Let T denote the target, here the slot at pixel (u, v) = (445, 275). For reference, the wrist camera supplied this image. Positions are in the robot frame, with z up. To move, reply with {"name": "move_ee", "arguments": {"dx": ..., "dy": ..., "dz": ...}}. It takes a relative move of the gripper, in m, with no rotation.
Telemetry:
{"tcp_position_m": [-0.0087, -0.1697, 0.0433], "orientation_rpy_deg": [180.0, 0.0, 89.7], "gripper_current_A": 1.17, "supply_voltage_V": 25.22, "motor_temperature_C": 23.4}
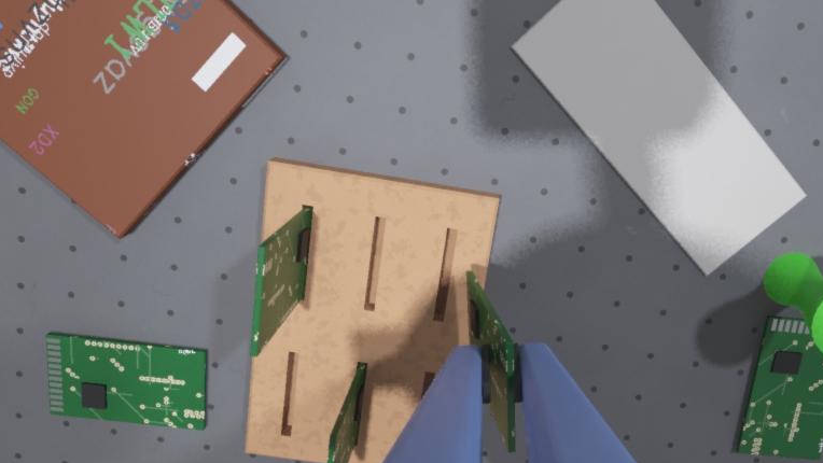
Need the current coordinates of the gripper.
[-0.0087, -0.1697, 0.0433]
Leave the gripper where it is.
{"name": "move_ee", "arguments": {"dx": 0.0000, "dy": 0.0000, "dz": 0.0000}}
